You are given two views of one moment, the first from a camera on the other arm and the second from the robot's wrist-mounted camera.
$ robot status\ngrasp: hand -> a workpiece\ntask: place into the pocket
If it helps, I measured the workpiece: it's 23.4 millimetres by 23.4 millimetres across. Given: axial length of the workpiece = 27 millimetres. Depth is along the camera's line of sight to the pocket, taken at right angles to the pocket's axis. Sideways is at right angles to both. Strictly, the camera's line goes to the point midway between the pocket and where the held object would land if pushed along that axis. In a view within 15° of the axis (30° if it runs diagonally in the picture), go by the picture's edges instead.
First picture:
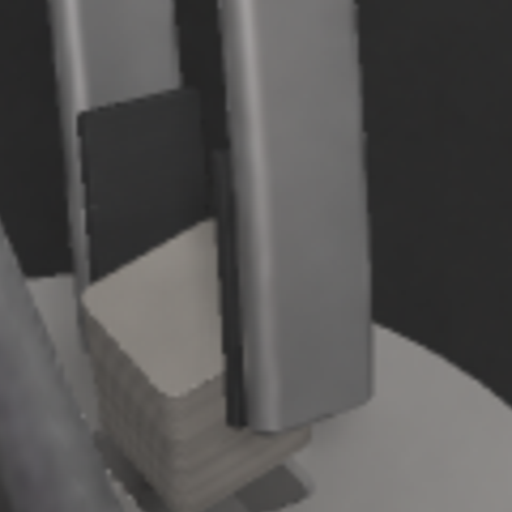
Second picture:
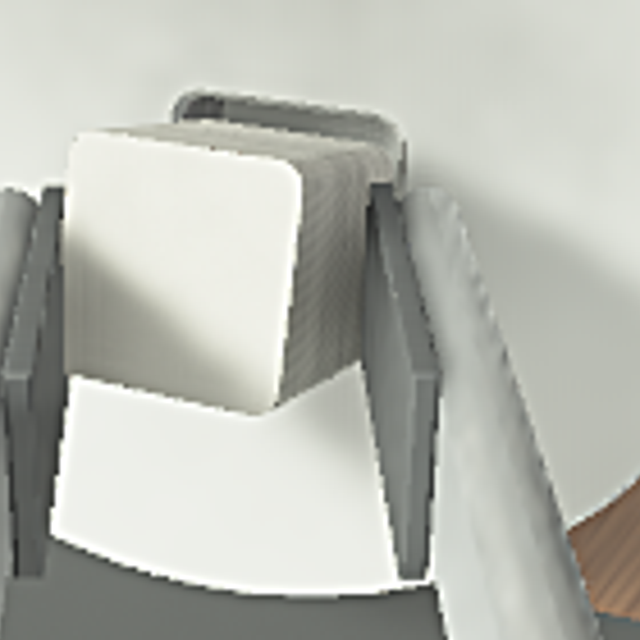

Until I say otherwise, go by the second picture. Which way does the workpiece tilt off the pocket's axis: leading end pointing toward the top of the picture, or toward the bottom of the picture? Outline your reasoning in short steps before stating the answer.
Leading end at [276, 240]
20 mm back along its center line: [201, 262]
If it were straight, that would be at [214, 324]
The difference has a component of 54.6 px toward the top of the picture
At about 9.33 px/mm, that's 54.6 / 9.33 = 5.9 mm
Its rear end leans asin(5.9 / 20) = 17° that way, so its leading end points toward the bottom of the picture
=> Down
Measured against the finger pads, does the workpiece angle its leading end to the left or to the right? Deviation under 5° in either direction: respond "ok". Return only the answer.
Right
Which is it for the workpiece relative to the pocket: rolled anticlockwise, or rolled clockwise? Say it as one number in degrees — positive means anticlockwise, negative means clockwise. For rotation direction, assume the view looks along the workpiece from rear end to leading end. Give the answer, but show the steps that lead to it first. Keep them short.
Across its leading end, its midline runs from [263, 347] to [289, 131]
Matched to the pocket, that would run from [262, 347] to [291, 131]
So it's rolled about 1° anticlockwise
=> 1
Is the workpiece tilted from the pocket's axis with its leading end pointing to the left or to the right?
Right
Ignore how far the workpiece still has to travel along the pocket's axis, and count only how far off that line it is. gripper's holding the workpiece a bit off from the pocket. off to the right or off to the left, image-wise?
to the right
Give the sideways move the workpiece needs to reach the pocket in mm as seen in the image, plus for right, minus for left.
-1.0 mm
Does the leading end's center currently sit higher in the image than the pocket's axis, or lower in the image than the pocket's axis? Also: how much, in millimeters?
Lower, 0.4 mm
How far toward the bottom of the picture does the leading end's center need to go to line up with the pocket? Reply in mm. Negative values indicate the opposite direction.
-0.4
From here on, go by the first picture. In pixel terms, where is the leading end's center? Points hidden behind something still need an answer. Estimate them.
[205, 428]
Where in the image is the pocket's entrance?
[201, 463]
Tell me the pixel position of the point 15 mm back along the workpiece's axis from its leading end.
[199, 361]
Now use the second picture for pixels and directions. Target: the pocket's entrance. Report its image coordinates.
[283, 214]
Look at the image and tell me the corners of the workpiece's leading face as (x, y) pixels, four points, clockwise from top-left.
[188, 116], [395, 147], [367, 369], [165, 327]
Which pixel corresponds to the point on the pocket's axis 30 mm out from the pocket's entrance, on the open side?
[188, 339]
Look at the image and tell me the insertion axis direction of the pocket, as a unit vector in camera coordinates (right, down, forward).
[0.35, -0.38, 0.86]
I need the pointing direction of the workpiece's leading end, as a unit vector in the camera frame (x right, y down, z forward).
[0.41, -0.08, 0.91]
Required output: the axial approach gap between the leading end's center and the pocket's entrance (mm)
5.7 mm
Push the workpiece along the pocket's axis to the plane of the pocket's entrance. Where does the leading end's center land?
[292, 219]
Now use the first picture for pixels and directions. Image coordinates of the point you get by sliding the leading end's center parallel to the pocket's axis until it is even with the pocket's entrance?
[199, 458]
